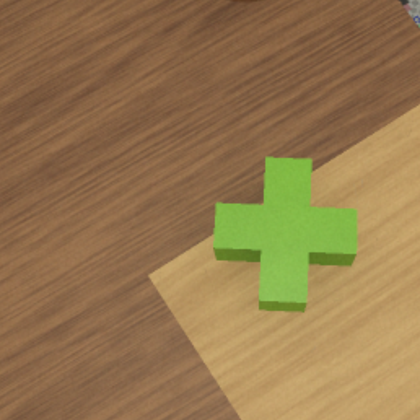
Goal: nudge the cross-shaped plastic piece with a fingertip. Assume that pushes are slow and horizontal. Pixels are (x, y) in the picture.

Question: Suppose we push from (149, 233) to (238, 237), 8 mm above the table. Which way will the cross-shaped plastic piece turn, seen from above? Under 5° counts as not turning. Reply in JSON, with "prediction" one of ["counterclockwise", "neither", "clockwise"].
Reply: {"prediction": "neither"}

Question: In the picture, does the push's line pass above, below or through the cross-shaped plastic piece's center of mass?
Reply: Through it

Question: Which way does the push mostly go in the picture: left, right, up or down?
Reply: right
